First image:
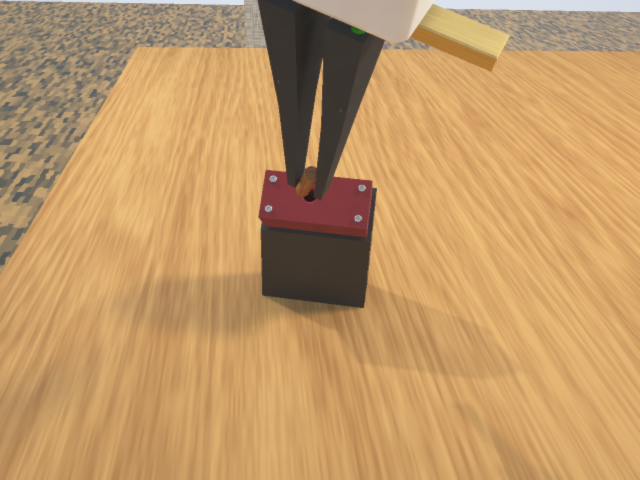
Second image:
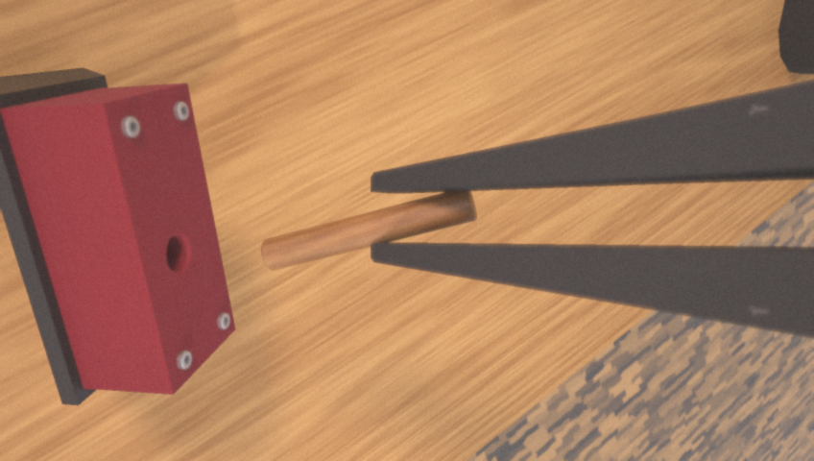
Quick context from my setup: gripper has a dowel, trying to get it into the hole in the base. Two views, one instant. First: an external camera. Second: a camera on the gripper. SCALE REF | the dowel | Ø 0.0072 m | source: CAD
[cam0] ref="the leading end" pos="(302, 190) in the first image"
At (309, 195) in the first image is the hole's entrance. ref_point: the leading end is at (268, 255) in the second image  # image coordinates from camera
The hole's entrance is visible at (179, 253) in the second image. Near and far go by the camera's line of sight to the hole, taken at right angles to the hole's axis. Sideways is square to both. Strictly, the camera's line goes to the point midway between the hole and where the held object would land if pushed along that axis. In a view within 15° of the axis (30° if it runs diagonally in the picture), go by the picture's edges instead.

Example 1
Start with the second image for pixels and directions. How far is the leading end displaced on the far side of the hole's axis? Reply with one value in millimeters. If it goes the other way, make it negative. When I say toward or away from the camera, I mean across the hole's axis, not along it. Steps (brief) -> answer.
The second image: leading end at (268, 255), hole at (179, 253)
The first image: leading end at (302, 190), hole at (309, 195)
Let g be the gap along the axis, d the offset away from the second image's camera, and s the offset downward in the second image
s ≈ 0.2 mm
In the second image it looks 18.6 mm out along the axis: 0.84 g + 0.55 d = 18.6
In the first image it looks 3.9 mm out along the axis: 0.29 g - 0.61 d + 0.74 s = 3.9
Solving: g = 20.0 mm, d = 3.3 mm
Final answer: 3.3
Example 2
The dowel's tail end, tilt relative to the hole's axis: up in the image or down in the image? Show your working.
Leading end at (268, 255)
30 mm back along its center line: (396, 222)
If it were straight, that would be at (400, 256)
The difference has a component of 33.8 px up in the image
At about 4.75 px/mm, that's 33.8 / 4.75 = 7.1 mm
Its tail end leans asin(7.1 / 30) = 14° that way, so its leading end points down in the image
Final answer: Up
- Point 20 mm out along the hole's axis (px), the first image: (306, 185)
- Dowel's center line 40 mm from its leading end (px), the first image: (310, 176)
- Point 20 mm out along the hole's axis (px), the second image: (261, 254)
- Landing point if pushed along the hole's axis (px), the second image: (188, 254)
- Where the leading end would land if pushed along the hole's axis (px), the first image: (306, 200)
